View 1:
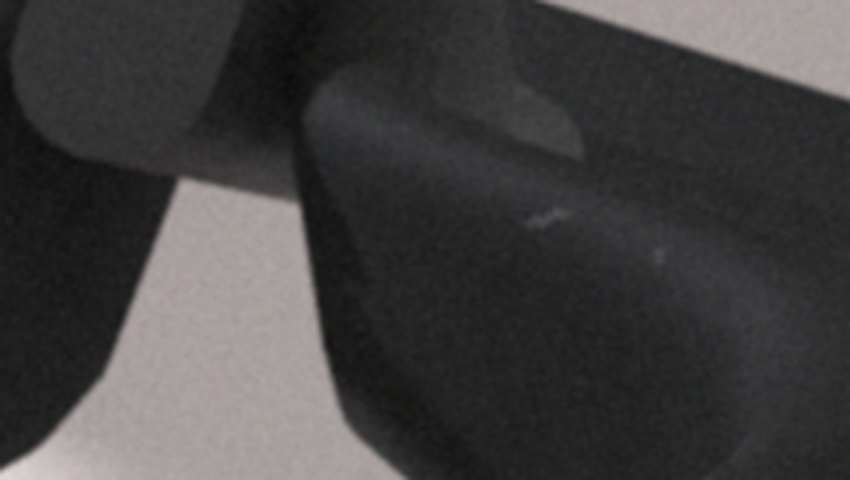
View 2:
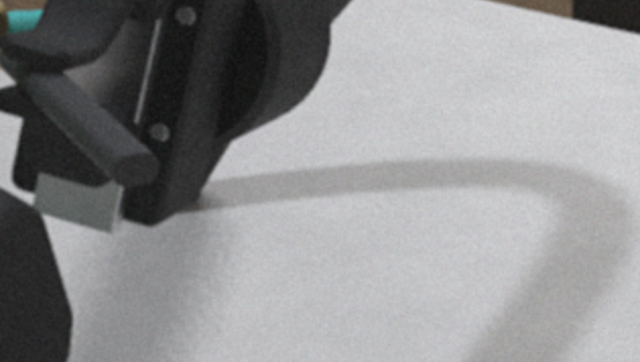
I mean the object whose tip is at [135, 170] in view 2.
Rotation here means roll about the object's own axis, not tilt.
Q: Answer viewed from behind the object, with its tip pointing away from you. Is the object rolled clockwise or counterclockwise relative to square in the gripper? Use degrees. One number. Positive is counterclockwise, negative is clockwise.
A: -17.9

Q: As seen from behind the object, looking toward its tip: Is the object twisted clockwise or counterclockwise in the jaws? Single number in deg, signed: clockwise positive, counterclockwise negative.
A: +17.9

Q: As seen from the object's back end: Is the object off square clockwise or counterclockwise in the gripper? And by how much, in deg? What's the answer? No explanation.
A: clockwise, 17.9 deg
